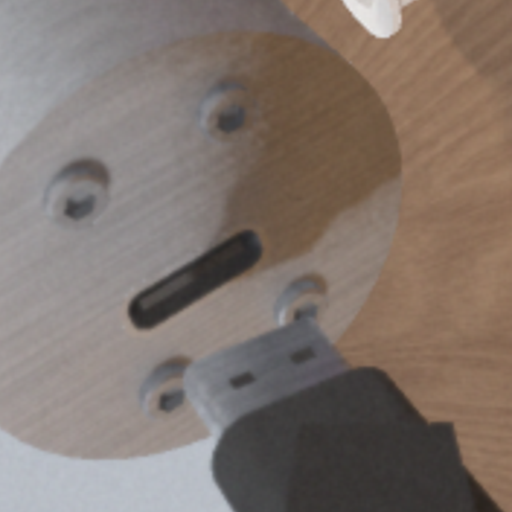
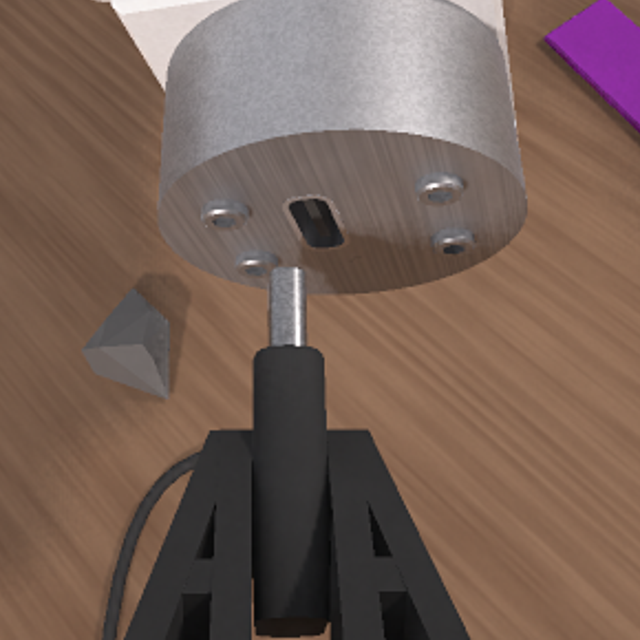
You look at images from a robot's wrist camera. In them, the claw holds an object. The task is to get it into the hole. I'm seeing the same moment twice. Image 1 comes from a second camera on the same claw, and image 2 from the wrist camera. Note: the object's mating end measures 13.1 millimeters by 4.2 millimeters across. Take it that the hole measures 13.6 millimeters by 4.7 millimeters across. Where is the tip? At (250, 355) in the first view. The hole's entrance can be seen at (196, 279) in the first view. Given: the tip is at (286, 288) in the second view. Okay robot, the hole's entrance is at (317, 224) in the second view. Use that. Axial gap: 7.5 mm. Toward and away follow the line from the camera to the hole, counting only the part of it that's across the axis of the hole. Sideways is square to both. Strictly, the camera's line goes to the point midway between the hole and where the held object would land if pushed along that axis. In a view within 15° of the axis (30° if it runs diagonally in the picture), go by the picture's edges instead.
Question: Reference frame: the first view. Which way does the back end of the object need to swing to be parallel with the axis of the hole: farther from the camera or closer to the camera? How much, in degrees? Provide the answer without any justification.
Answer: 0°
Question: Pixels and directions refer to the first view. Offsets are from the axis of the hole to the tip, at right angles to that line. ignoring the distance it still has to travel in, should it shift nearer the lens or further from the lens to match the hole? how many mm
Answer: nearer the lens, 4.1 mm
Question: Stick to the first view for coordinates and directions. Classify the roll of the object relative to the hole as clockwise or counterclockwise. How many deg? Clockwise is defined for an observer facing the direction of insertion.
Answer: 15° clockwise
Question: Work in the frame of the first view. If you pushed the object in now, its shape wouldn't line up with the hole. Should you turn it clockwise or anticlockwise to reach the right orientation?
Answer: Turn it anticlockwise.
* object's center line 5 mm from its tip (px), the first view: (276, 390)
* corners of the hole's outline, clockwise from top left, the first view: (121, 302), (253, 222), (267, 258), (138, 337)
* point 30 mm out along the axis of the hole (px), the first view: (361, 504)
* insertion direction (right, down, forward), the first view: [-0.51, -0.37, 0.78]
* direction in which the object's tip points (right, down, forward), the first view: [-0.51, -0.37, 0.78]
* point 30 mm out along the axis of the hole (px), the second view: (325, 488)
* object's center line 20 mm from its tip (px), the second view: (288, 467)
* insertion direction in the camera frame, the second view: [-0.01, -0.81, 0.58]
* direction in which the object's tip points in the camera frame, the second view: [-0.01, -0.81, 0.58]
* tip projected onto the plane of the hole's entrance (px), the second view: (285, 230)
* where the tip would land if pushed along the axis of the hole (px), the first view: (214, 306)
